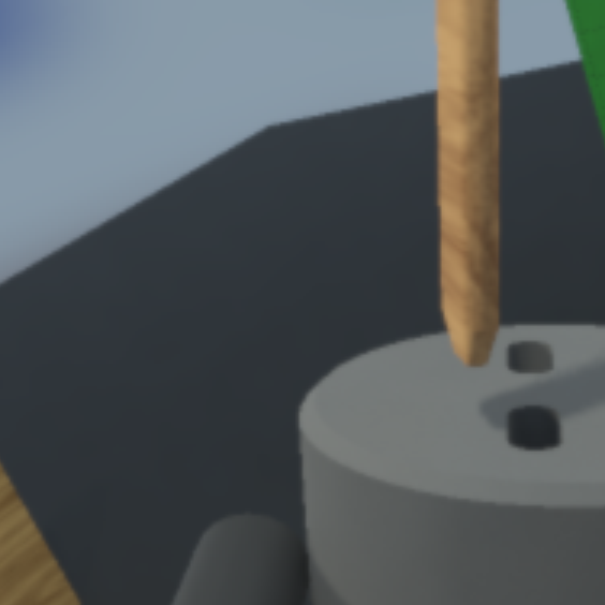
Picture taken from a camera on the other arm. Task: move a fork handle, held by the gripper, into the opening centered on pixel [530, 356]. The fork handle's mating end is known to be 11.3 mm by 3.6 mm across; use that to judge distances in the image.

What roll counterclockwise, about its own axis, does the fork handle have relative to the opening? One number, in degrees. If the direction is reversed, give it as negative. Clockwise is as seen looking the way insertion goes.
16

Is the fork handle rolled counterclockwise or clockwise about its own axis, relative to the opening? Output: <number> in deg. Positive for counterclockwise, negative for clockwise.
16

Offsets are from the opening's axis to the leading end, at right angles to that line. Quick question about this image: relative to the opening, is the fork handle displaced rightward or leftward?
It's displaced leftward.

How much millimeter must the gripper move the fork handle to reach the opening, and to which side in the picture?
6.3 mm to the right

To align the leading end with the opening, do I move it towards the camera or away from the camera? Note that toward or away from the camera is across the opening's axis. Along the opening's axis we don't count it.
Away

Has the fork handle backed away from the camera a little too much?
No

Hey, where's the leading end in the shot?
(470, 356)

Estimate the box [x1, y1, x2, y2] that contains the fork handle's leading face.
[453, 347, 487, 366]

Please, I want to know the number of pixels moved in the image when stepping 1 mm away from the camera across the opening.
2.5

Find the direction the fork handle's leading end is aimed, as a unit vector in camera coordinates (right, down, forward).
[0.00, 0.92, 0.39]

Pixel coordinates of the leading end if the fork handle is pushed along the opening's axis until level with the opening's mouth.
(471, 426)
